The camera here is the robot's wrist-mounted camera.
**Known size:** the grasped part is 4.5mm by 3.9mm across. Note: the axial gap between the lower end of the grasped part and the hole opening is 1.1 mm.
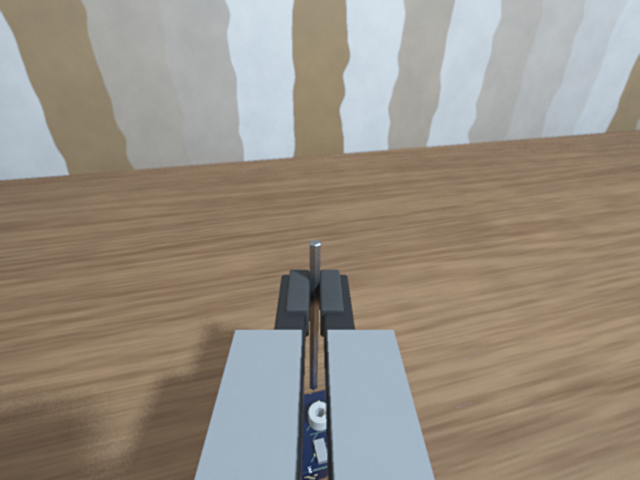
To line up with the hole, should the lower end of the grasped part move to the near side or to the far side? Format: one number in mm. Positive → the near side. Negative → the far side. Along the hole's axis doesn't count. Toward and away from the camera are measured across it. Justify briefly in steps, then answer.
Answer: Tip at (313, 386), hole at (319, 411)
Gap along the axis ≈ 1.1 mm
Pushed straight in, it lands at (313, 388)
Its miss has a component of 23.6 px to the far side
Scale that way ≈ 1.98 px/mm
Offset = 23.6 / 1.98 = 11.9 mm
So: 11.9
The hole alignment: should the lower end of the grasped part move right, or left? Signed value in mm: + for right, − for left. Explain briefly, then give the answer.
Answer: Tip at (313, 386), hole at (319, 411)
Gap along the axis ≈ 1.1 mm
Pushed straight in, it lands at (313, 388)
Its miss has a component of 6.4 px left
Scale that way ≈ 2.11 px/mm
Offset = 6.4 / 2.11 = 3.0 mm
So: 3.0
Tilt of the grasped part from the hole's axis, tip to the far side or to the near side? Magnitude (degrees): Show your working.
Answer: If it were straight, the grasped part would be seen about 35° from end-on
It's seen about 35° from end-on
Its rear end leans 35 - 35 = 0°
So: 0 degrees
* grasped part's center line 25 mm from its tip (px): (313, 351)
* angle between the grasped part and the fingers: 90 degrees
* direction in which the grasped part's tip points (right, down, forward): [-0.01, 0.86, 0.52]
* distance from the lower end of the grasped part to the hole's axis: 12.3 mm
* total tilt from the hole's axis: 1 degree
